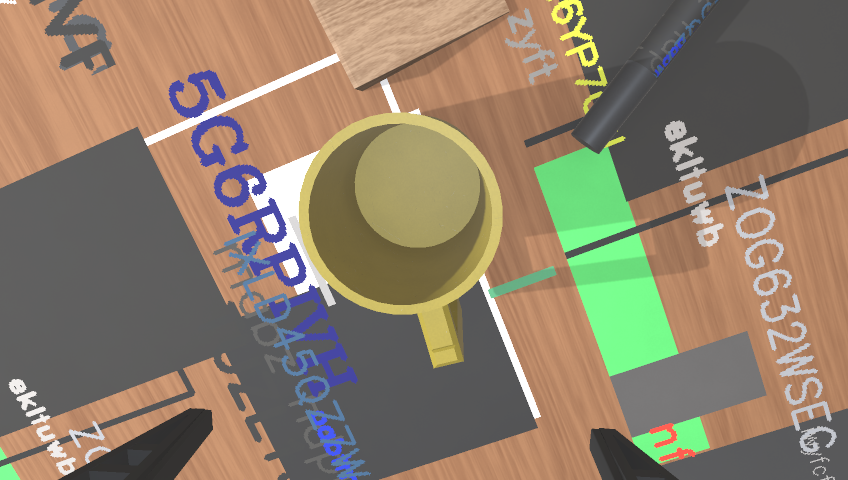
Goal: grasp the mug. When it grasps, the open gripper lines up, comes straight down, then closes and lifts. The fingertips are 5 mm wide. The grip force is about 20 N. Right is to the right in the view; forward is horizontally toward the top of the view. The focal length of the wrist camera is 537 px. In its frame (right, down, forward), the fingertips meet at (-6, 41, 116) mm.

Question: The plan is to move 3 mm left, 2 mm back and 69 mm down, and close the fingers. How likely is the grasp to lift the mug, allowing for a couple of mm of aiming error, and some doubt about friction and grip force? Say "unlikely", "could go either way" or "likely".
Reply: unlikely

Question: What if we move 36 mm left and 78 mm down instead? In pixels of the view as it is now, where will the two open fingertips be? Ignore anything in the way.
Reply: (209, 300) and (433, 309)

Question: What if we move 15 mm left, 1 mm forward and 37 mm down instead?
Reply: (218, 344) and (503, 356)

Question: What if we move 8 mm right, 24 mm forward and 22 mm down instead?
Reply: (275, 286) and (606, 298)

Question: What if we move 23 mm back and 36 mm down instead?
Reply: (272, 425) and (553, 439)
